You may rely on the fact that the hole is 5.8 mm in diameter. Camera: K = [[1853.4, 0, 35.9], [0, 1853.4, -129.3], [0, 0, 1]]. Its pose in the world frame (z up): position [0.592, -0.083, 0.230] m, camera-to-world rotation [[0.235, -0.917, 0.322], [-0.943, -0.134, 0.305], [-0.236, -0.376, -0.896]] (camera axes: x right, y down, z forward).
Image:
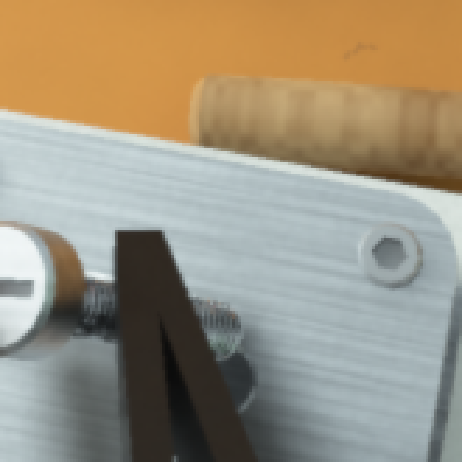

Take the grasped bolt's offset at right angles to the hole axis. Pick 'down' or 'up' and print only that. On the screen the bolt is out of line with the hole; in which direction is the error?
up
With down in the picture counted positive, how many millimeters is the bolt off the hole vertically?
-3.6 mm
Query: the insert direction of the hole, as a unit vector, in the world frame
[0.00, 0.00, -1.00]
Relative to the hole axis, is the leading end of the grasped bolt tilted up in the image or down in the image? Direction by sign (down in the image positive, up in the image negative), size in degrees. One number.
-1.4
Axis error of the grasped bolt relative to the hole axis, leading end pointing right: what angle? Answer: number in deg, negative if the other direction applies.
22.0
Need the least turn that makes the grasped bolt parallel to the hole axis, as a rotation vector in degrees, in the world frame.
[21, 7, 0]
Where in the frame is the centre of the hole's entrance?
(218, 378)
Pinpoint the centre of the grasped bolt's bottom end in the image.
(218, 331)
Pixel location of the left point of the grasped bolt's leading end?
(193, 333)
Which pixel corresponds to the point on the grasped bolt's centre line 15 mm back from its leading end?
(119, 311)
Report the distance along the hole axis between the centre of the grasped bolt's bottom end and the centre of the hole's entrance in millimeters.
Hard to tell from nearly end-on: about 0 to 7 mm. A side view would help.
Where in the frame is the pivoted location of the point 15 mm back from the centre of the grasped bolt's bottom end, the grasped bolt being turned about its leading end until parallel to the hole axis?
(189, 301)
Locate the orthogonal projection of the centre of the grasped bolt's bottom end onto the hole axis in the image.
(214, 375)
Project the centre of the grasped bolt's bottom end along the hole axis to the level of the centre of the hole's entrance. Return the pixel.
(221, 335)
